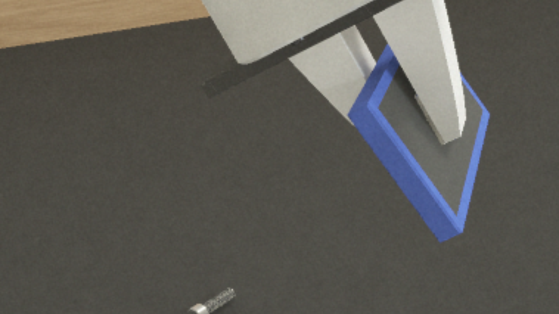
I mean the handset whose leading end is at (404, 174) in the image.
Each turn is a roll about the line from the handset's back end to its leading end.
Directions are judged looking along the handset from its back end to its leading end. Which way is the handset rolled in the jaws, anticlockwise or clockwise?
clockwise

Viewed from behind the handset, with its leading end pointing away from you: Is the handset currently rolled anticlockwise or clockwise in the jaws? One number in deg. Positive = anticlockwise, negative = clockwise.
-6

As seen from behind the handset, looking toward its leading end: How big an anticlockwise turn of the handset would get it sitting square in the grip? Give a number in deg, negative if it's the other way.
6
